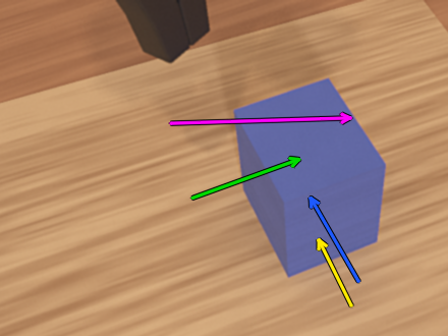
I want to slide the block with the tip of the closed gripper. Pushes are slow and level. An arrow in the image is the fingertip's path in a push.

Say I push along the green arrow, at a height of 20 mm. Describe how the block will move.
It slides, and turns clockwise by about 50° (seen from above).
